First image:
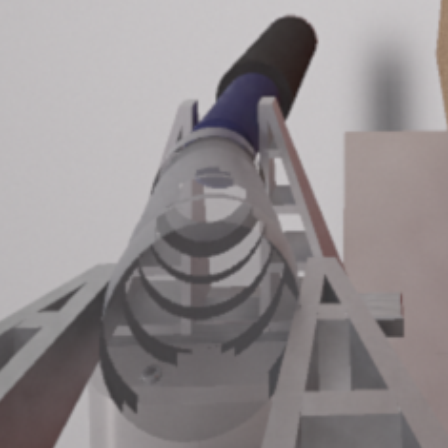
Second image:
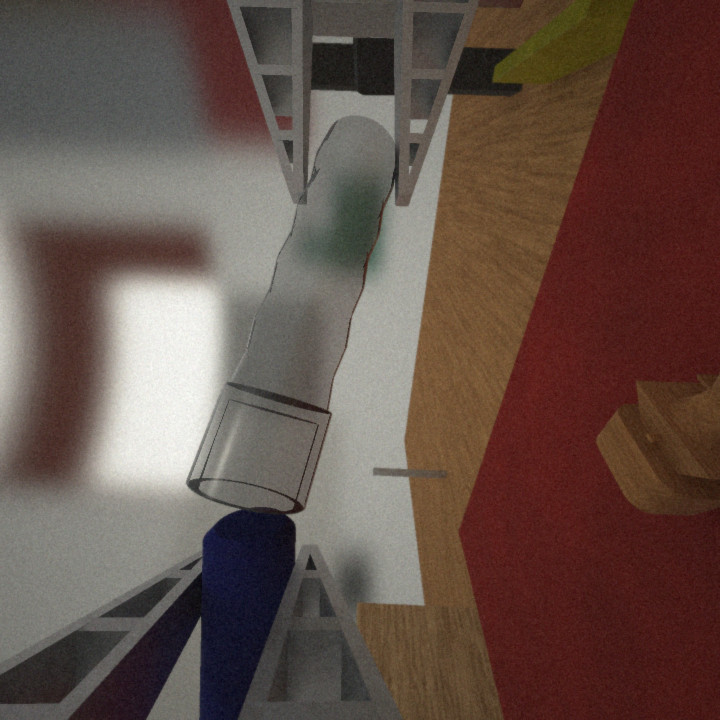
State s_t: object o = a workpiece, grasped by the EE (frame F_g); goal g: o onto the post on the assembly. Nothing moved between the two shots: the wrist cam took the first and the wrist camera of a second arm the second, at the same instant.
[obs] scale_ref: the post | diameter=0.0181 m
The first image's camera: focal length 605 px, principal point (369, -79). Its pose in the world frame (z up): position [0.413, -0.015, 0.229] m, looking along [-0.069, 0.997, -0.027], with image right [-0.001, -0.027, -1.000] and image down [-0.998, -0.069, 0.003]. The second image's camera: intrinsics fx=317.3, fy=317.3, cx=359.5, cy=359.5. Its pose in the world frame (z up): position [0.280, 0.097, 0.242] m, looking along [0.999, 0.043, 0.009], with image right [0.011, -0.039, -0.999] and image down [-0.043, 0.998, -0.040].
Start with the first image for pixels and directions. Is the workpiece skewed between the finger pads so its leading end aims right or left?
Left
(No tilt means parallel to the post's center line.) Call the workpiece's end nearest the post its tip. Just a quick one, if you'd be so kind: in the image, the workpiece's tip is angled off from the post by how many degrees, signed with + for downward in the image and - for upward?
+14°
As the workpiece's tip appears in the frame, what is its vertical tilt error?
Tip tilted down
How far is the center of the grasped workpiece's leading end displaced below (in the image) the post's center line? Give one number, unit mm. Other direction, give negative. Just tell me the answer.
+2.6
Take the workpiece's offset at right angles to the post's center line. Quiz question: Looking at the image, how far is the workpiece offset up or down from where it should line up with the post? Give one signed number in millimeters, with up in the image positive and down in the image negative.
-2.6 mm
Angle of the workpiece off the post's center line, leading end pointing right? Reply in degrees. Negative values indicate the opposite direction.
-14
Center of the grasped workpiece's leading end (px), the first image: (209, 178)
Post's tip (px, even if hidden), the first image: (216, 156)
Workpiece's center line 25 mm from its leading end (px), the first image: (209, 199)
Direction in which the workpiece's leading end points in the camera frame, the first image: [-0.24, 0.23, 0.94]
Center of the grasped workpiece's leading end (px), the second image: (248, 494)
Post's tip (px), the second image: (251, 522)
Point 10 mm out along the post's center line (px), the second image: (252, 473)
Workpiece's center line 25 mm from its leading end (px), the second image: (287, 376)
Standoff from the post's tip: 6.7 mm
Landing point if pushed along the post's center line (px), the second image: (247, 528)
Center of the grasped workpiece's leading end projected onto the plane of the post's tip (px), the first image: (217, 167)
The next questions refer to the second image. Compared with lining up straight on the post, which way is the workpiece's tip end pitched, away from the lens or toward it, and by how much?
Toward the lens, 9°
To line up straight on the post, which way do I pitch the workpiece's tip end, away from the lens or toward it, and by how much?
Away from the lens, 9°
